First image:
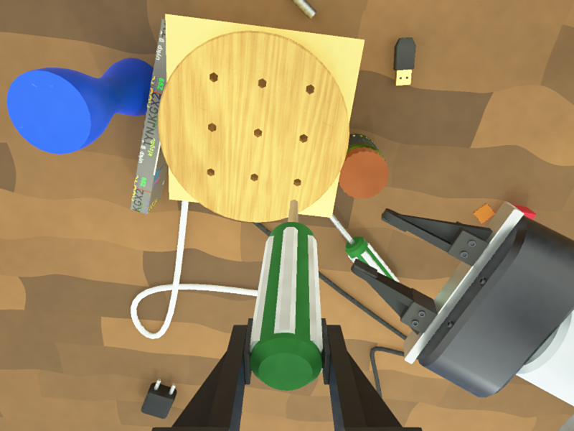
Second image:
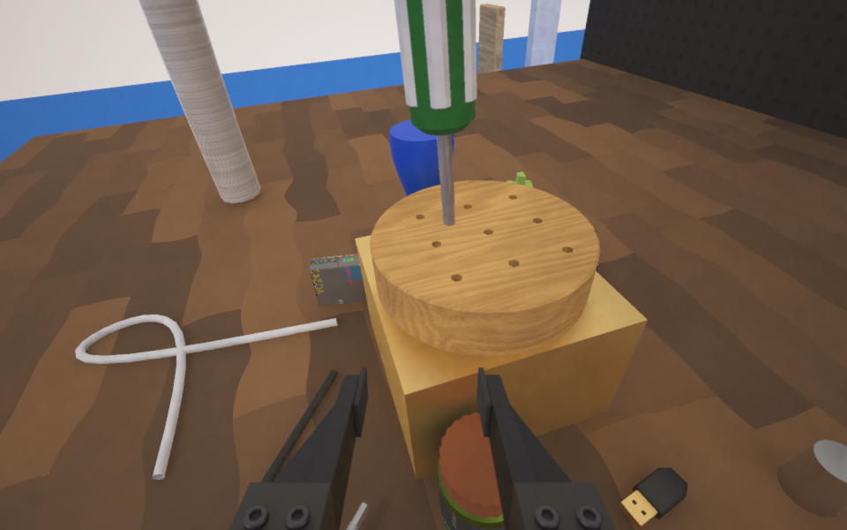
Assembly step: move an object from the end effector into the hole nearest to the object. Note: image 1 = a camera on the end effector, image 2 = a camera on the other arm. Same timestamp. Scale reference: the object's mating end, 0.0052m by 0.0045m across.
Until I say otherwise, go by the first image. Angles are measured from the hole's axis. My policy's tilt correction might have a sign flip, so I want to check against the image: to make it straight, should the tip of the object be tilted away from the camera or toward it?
The tip should be tilted away from the camera.
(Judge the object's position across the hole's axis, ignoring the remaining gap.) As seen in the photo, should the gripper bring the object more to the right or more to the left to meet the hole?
It should bring it more to the right.
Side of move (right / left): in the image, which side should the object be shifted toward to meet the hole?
Right
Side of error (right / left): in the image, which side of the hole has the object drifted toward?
Left
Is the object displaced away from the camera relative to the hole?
Yes
